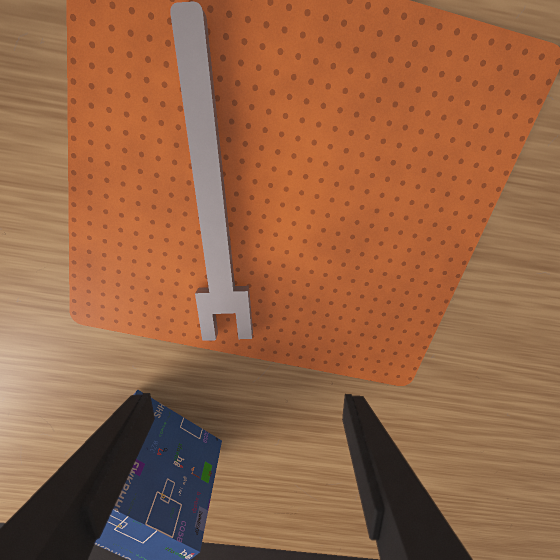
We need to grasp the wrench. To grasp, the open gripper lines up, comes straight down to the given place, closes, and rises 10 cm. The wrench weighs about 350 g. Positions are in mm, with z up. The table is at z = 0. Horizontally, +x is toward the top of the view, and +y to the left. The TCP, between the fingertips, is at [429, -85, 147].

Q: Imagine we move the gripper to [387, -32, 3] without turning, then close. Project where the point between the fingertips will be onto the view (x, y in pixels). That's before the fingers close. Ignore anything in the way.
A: [198, 313]

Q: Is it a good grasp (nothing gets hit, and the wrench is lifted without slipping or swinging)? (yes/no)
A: no

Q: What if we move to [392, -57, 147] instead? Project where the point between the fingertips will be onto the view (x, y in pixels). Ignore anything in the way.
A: [176, 484]

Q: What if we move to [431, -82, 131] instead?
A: [245, 370]
